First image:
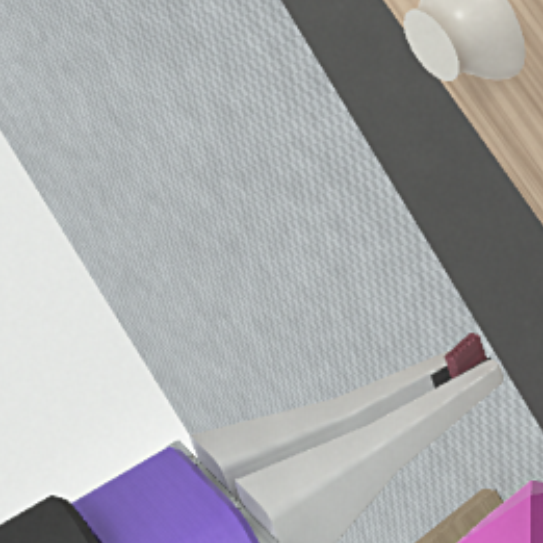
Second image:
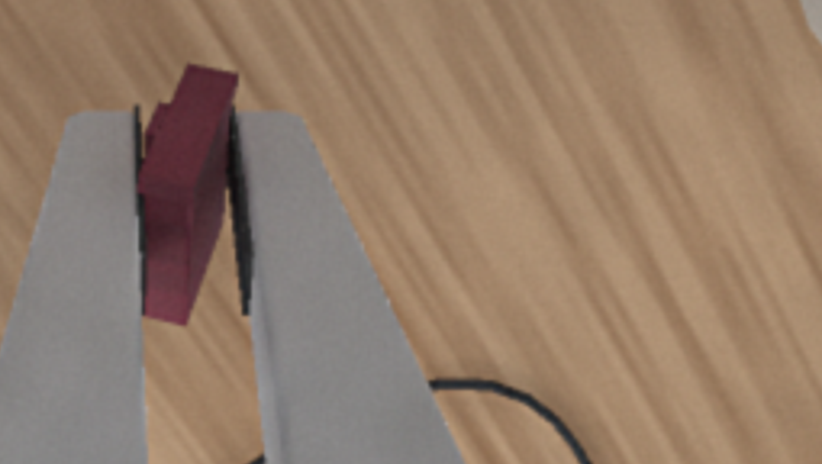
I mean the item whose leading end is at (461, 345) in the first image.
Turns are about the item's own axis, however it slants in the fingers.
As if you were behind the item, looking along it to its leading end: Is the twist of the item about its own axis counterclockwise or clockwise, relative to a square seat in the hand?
clockwise
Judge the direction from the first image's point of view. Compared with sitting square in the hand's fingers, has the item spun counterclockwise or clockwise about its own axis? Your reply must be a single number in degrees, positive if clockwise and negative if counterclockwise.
-18
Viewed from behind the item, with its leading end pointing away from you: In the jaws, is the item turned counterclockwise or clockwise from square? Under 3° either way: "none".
clockwise
